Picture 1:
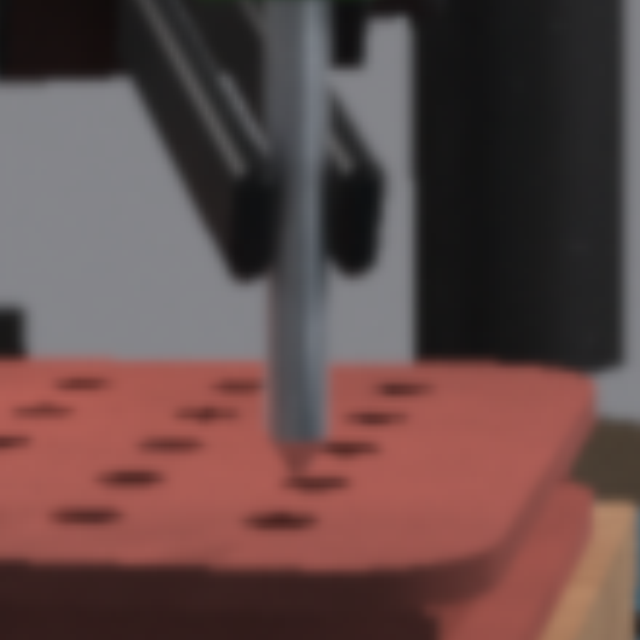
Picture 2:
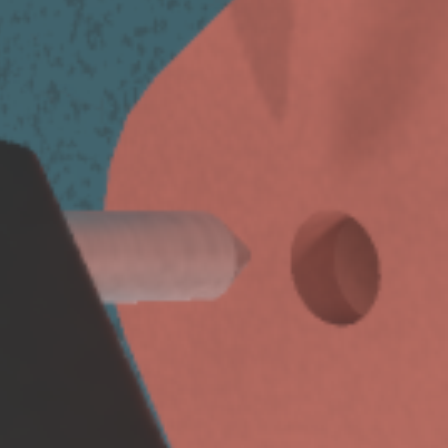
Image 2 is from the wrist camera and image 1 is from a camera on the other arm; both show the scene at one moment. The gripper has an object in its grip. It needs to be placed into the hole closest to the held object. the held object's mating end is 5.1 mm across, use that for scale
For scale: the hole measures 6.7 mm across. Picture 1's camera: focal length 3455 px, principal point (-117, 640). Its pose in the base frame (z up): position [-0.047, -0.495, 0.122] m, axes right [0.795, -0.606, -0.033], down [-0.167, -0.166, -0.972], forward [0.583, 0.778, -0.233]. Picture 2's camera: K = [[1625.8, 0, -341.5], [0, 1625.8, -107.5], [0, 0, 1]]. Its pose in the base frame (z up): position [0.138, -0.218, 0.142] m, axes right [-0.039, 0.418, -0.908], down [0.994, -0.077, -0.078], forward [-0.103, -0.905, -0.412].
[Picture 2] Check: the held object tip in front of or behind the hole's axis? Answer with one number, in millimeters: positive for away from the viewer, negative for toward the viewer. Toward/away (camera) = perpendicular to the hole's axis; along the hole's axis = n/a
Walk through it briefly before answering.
Picture 2: leading end at (243, 254), hole at (333, 267)
Picture 1: leading end at (297, 473), hole at (279, 521)
Let g be the gap along the axis, d the offset away from picture 2's camera, and s the offset downward in picture 2
s ≈ -0.8 mm
In picture 2 it looks 4.9 mm out along the axis: 0.68 g + 0.73 d = 4.9
In picture 1 it looks 3.9 mm out along the axis: 0.98 g - 0.13 d + 0.16 s = 3.9
Solving: g = 4.5 mm, d = 2.6 mm
Answer: 2.6

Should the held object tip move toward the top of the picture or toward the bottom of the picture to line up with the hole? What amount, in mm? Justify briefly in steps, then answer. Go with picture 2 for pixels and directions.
Leading end at (243, 254), hole at (333, 267)
Gap along the axis ≈ 4.5 mm
Pushed straight in, it lands at (299, 253)
Its miss has a component of 14.5 px toward the top of the picture
Scale that way ≈ 17.15 px/mm
Offset = 14.5 / 17.15 = 0.8 mm
Answer: down, 0.8 mm

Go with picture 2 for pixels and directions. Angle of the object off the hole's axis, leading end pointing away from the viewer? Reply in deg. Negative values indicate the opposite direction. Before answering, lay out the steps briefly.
If it were straight, the object would be seen about 46° from end-on
It's seen about 46° from end-on
Its tail end leans 46 - 46 = 0°
Answer: 0

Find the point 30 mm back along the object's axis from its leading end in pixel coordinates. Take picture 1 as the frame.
(296, 104)

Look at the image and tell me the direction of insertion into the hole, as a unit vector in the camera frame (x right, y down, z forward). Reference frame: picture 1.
[0.03, 0.97, 0.23]

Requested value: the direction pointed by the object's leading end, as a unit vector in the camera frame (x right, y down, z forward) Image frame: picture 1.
[0.03, 0.97, 0.23]

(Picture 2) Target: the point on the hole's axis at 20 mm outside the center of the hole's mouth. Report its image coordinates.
(62, 273)

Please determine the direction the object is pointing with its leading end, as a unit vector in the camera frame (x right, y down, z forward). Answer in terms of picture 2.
[0.91, 0.08, 0.41]

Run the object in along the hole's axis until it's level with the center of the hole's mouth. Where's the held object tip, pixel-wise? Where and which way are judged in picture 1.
(297, 526)

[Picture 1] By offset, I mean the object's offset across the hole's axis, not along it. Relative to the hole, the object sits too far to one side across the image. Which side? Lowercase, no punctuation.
right

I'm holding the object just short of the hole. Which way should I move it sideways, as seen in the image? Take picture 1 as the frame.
Left.
